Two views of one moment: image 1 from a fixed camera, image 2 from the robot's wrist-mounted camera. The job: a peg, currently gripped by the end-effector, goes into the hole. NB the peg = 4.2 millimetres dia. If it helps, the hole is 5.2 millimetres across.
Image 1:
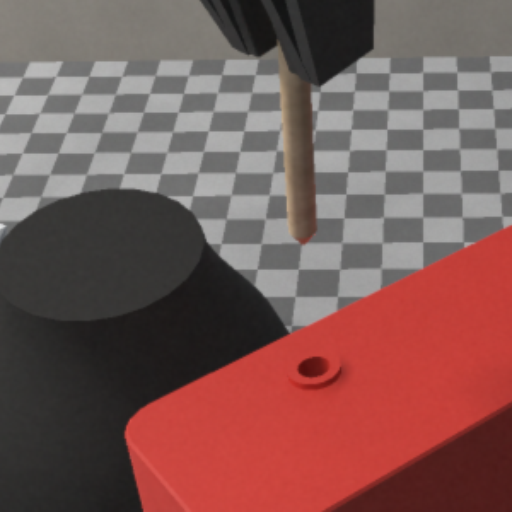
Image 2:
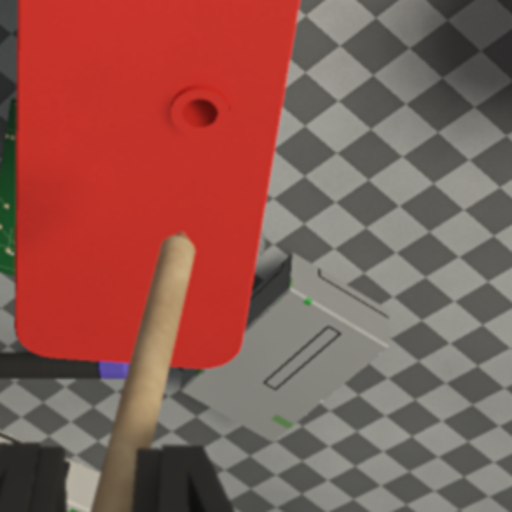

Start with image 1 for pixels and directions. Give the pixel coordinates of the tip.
x=303, y=242
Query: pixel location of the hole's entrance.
x=313, y=367
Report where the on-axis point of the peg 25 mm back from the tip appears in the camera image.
x=296, y=101
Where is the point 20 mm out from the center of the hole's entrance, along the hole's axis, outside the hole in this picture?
x=296, y=260
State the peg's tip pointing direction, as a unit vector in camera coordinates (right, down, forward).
[0.00, 0.83, 0.56]
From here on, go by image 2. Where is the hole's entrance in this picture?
x=200, y=113
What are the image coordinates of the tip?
x=181, y=234
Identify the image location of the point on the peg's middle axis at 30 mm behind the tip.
x=129, y=447
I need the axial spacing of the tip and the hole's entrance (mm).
24 mm
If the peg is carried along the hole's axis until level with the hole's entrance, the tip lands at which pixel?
x=184, y=113
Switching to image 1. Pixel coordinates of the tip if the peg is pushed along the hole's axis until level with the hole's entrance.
x=323, y=372
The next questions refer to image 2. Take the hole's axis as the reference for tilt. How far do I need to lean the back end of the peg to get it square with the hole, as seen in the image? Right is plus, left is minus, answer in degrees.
9°
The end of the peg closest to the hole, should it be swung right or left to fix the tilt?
It should be swung left.
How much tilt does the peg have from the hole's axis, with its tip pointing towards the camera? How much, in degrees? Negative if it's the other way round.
0
